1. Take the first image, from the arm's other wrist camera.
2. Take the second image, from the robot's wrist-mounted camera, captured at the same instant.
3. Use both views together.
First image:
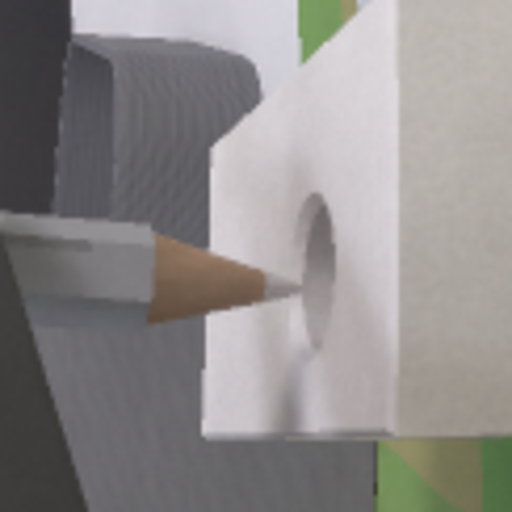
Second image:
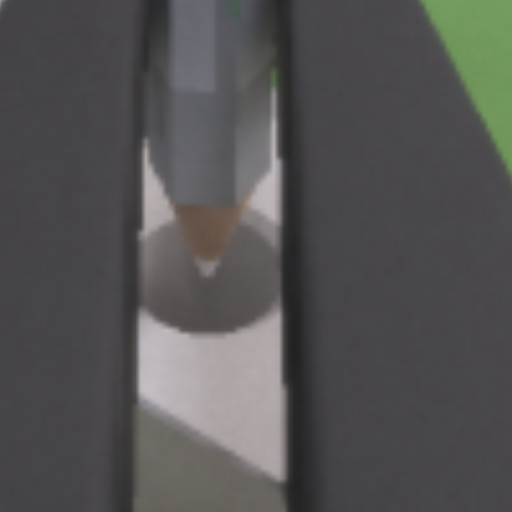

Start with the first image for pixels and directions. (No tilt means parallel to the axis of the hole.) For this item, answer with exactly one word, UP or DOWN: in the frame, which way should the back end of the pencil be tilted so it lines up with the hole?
DOWN
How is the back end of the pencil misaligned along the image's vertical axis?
Tilted up
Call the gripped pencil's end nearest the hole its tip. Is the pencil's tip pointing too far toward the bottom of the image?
Yes
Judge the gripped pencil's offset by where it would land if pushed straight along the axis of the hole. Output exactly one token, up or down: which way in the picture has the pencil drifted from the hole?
down
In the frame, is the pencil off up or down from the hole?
down
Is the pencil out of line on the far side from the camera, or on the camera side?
On the camera side, 1 mm.
